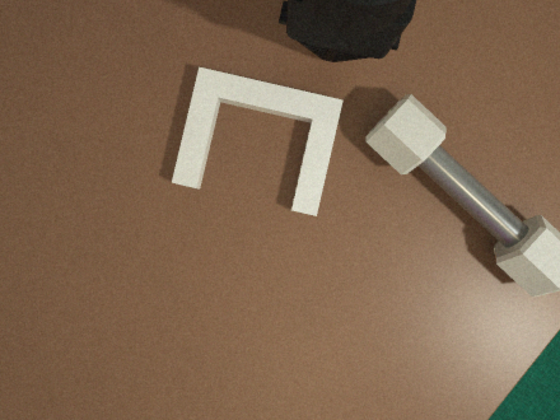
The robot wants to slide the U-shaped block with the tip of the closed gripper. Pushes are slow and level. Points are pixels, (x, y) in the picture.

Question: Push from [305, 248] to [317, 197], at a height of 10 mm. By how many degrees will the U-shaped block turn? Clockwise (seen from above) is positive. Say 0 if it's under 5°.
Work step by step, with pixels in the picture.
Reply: In the picture, it goes mostly up.
The center of mass is at [261, 129].
The push's line passes right of the center of mass.
Pushing up, right of the center of mass, turns it counterclockwise.
Answer: -8
